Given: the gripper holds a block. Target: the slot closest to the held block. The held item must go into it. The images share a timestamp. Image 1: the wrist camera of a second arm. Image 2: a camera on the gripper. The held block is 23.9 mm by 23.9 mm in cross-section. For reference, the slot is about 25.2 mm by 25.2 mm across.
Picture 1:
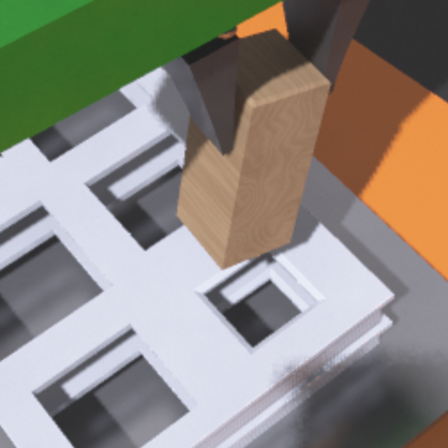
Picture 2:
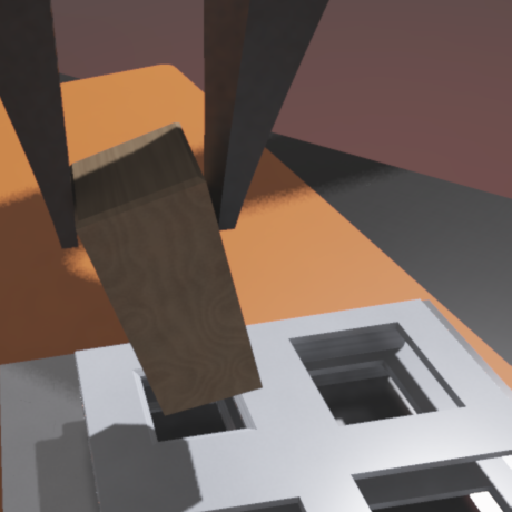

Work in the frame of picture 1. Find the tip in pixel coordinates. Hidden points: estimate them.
[233, 231]

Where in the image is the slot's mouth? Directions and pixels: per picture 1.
[259, 294]

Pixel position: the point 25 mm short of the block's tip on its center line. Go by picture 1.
[245, 168]

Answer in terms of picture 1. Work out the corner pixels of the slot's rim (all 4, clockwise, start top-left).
[201, 290], [265, 245], [317, 298], [252, 346]

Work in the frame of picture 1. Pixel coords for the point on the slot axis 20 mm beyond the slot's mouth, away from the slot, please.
[254, 259]

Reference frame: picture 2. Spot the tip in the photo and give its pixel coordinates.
[203, 368]

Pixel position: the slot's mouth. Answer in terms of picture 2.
[190, 397]

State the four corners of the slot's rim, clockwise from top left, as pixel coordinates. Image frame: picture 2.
[139, 373], [220, 360], [247, 425], [157, 438]

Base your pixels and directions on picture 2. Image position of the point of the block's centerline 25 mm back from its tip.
[177, 299]

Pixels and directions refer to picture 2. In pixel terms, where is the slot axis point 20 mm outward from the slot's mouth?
[193, 349]

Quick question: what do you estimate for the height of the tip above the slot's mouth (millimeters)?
23.2

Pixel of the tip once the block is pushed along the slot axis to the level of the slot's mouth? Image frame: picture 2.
[199, 424]

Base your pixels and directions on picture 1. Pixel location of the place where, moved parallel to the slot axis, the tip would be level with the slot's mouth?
[240, 273]

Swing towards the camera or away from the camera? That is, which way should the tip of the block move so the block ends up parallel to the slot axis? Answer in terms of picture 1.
away

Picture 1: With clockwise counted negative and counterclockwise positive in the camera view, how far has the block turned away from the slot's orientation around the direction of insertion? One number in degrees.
-4°

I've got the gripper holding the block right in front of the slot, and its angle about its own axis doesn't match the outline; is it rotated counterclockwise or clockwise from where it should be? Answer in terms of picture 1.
It's rotated 4° clockwise from where it should be.

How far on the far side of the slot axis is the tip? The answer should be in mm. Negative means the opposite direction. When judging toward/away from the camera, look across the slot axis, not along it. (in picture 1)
8.8

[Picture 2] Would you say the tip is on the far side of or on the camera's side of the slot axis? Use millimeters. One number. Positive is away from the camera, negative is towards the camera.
-9.6
